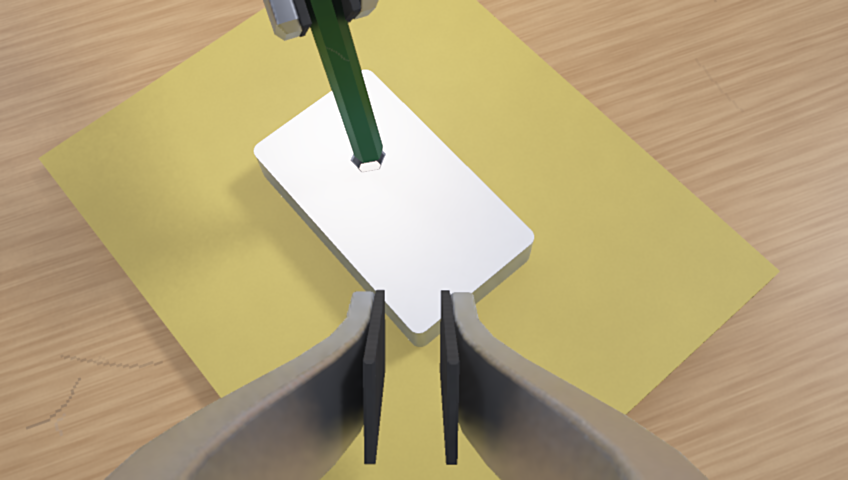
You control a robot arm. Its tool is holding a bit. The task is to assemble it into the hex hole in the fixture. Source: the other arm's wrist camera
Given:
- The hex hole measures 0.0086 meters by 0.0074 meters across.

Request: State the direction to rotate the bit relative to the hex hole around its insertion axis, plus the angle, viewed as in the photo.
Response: clockwise, 4°
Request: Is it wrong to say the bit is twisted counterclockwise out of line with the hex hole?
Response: No
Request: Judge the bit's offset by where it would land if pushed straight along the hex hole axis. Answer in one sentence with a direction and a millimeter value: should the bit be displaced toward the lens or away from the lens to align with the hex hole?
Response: It should be displaced 2 mm away from the lens.
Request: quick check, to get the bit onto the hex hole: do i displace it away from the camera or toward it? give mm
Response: away from the camera, 2 mm
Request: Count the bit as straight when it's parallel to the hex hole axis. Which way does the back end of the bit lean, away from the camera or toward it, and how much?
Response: Away from the camera, 9 degrees.
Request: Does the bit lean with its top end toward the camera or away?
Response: away
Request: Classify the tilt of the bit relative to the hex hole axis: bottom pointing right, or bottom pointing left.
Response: Right
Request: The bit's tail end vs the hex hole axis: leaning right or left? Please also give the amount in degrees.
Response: Left, 5 degrees
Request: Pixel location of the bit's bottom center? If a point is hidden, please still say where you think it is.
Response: (369, 152)
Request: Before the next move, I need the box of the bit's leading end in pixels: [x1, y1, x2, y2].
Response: [356, 142, 381, 162]
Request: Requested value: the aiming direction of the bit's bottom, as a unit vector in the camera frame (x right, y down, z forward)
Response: [0.14, 0.52, 0.84]
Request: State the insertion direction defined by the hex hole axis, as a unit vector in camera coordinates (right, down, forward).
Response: [0.03, 0.40, 0.92]
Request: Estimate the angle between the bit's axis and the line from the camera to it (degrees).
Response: 40 degrees
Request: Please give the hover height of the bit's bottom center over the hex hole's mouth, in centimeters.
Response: 0.5 cm
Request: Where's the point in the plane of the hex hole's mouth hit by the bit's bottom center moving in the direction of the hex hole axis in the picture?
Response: (370, 161)
